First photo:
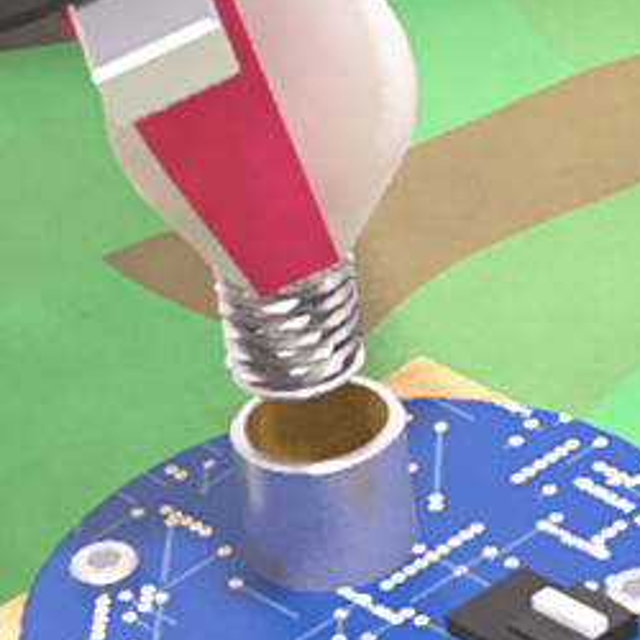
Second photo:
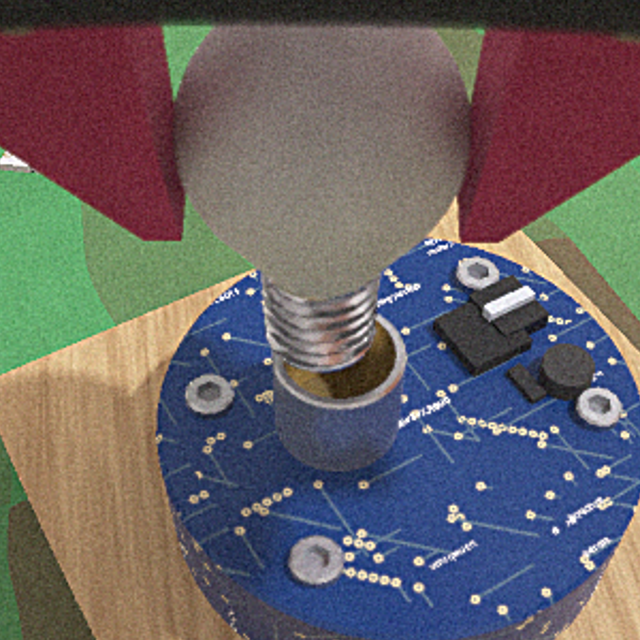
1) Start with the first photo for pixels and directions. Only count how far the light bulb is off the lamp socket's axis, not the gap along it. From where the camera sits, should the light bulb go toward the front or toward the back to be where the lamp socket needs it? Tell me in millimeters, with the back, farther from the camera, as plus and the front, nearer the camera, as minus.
-2 mm

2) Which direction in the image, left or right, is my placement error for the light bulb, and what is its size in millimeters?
Left, 1 mm

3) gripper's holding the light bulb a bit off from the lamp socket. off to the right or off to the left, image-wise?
to the left

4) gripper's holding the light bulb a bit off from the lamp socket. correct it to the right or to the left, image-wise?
to the right
